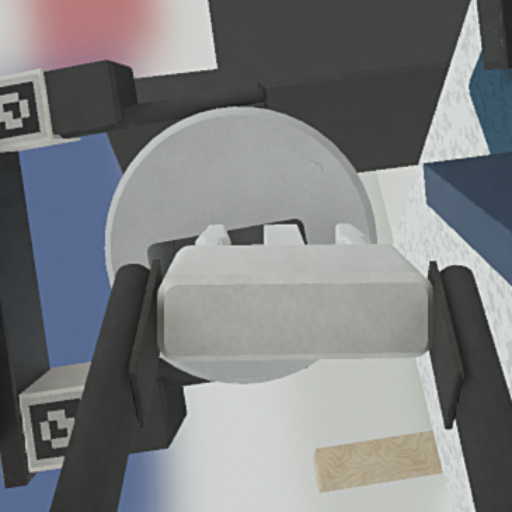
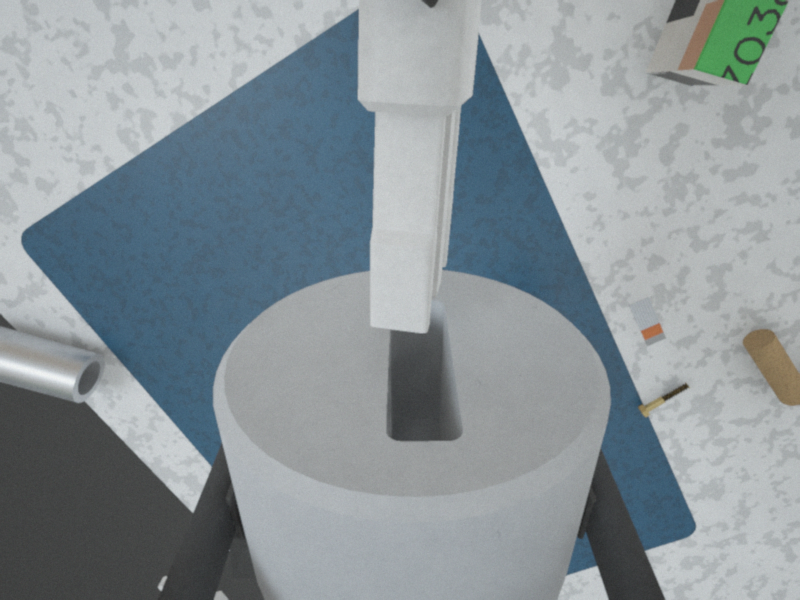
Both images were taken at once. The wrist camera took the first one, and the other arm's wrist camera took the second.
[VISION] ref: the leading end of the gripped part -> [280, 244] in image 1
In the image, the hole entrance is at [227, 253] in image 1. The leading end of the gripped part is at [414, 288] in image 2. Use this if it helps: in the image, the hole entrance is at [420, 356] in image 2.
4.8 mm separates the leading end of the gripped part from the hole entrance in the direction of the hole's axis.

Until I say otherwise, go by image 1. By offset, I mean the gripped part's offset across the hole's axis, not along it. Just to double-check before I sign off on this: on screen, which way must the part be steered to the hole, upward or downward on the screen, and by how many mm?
Downward, 2.6 mm
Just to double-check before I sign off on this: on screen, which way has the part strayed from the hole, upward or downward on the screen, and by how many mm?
Upward, 2.6 mm
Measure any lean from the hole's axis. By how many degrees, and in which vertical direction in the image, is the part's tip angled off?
2.1° up
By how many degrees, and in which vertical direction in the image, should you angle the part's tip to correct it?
2.1° down
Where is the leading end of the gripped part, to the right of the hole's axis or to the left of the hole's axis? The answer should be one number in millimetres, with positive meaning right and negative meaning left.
+10.6
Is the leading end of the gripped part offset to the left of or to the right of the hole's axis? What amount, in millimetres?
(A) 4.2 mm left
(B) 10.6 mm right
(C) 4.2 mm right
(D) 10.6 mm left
B
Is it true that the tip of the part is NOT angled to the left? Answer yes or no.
no
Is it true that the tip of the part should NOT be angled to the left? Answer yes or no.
yes
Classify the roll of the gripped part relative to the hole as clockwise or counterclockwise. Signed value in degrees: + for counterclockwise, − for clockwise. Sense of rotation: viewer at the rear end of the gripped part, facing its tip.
-10.2
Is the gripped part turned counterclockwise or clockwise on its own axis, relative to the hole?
Clockwise
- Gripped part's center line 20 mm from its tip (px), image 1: [286, 268]
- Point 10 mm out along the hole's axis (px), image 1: [220, 263]
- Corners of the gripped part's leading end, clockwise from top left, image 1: [208, 224], [351, 223], [352, 263], [208, 265]
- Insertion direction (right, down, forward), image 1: [0.05, 0.07, 1.00]
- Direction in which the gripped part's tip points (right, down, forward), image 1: [-0.04, 0.03, 1.00]
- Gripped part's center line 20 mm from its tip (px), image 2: [422, 154]
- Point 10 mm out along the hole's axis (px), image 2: [421, 293]
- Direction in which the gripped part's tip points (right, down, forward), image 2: [-0.05, 0.91, 0.42]
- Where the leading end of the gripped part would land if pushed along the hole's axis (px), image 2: [413, 315]
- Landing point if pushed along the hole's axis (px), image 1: [281, 240]
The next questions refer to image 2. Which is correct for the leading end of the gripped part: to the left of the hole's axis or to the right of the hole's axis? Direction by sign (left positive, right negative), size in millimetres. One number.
+1.0
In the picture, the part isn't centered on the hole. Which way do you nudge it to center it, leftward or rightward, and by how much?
Rightward, 1.0 mm
